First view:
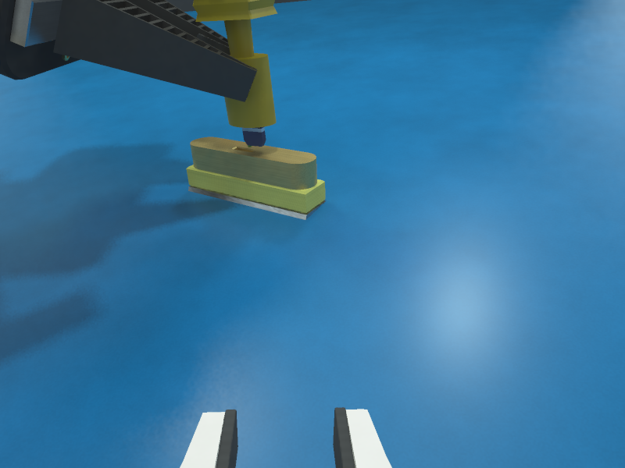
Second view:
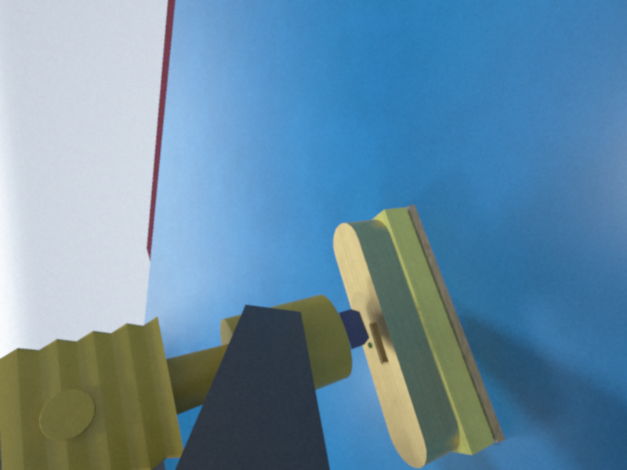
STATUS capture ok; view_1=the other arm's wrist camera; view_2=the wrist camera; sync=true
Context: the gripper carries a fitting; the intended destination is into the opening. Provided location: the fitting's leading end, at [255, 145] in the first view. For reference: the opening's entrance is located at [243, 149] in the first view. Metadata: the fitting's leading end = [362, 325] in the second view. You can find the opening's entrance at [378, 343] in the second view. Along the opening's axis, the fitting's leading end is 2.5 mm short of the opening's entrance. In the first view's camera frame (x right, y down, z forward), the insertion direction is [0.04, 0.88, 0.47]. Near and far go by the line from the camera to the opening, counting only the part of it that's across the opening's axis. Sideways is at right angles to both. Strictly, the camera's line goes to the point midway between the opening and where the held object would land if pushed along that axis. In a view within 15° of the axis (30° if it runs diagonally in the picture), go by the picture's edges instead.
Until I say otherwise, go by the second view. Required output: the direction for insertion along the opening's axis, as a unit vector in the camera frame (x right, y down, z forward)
[0.88, -0.12, 0.45]
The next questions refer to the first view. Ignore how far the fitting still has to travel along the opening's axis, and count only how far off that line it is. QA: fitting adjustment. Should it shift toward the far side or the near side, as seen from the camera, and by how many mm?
Far side, 2.9 mm
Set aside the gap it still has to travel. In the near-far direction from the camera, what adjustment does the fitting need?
Move it farther from the camera.
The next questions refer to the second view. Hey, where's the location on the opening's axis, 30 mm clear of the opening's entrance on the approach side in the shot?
[295, 368]
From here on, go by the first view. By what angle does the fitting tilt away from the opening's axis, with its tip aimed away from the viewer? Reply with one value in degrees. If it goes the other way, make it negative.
0
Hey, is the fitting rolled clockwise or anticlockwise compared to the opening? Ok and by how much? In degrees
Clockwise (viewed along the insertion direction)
4° anticlockwise
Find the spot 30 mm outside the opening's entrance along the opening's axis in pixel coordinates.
[237, 91]
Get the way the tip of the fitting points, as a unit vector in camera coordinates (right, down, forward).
[0.09, 0.87, 0.48]
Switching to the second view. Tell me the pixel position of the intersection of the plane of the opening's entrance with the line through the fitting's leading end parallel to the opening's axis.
[368, 323]
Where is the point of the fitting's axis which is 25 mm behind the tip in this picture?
[296, 346]
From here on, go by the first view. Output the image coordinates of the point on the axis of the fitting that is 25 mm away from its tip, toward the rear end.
[248, 97]
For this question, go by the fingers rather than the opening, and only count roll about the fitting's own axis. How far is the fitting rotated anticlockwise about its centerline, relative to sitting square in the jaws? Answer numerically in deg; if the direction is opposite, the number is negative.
-28
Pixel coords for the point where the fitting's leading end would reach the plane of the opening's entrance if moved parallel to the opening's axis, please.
[256, 149]
